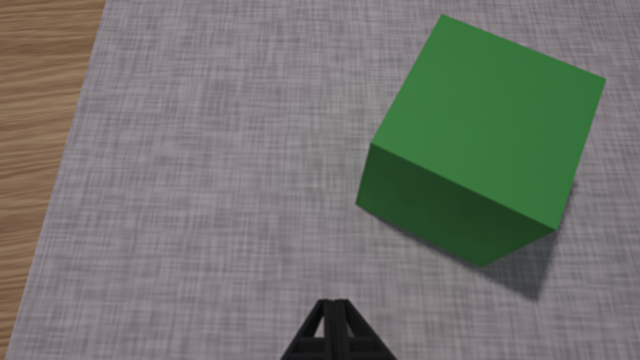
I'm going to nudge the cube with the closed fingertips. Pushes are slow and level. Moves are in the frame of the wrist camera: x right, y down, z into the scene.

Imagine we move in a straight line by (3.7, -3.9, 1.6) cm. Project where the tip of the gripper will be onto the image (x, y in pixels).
(429, 190)

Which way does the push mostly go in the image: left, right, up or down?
up

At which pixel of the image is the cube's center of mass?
(463, 150)

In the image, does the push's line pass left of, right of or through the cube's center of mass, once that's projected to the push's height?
Through it

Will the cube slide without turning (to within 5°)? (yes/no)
yes
